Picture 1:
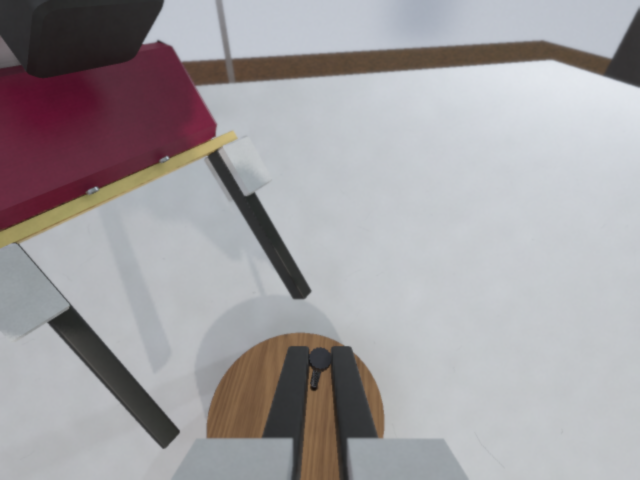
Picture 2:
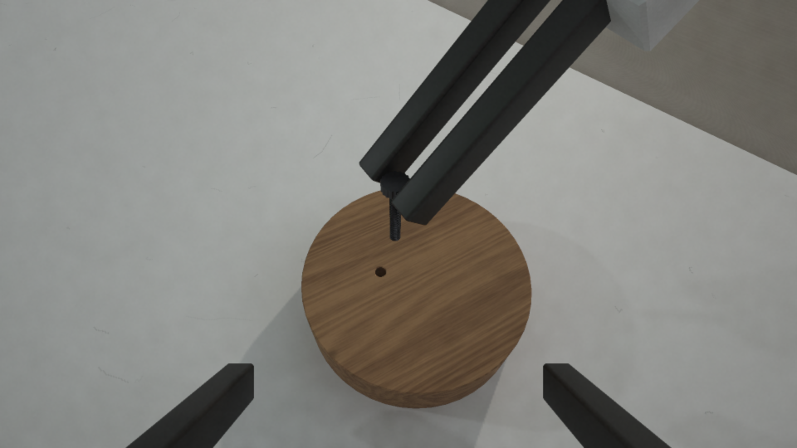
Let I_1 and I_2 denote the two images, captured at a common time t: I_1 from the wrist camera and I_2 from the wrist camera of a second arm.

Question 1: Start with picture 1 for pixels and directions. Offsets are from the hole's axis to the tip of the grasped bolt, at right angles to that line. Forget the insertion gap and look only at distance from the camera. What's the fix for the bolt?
Move it away from the camera.
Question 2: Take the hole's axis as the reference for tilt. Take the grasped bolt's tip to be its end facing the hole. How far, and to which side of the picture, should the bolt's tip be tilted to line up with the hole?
6° to the right
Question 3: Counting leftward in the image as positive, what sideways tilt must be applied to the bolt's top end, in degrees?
6°
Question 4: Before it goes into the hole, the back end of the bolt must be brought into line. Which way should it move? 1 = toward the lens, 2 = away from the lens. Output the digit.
2
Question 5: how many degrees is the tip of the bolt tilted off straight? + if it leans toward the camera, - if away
-4°
